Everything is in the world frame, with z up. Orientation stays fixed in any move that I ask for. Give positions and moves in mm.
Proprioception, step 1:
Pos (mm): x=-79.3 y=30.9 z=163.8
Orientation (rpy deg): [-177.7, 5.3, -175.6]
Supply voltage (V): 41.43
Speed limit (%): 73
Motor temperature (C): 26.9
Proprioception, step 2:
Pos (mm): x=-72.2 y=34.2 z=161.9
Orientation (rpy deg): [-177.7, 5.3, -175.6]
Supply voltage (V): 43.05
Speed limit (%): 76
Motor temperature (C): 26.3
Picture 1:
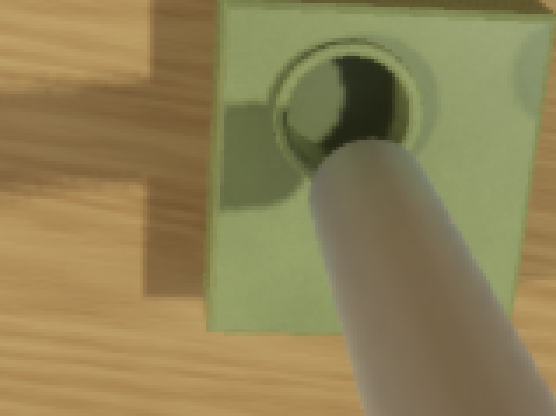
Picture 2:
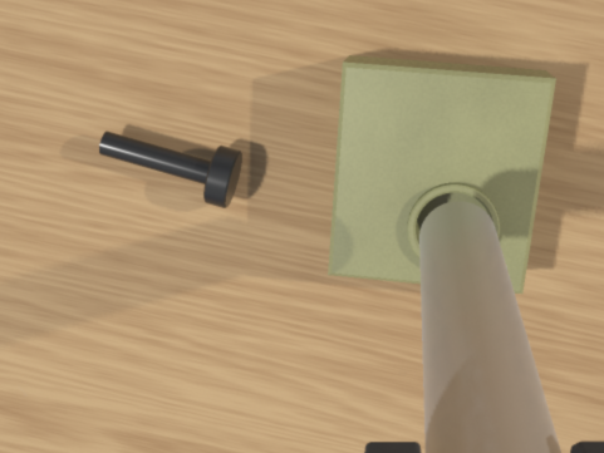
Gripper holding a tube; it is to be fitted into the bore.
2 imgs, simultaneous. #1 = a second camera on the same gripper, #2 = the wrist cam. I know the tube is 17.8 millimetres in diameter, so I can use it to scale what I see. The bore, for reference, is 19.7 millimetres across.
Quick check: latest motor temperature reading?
26.3 C

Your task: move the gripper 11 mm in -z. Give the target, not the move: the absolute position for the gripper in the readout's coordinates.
x=-72.2 y=34.2 z=150.9
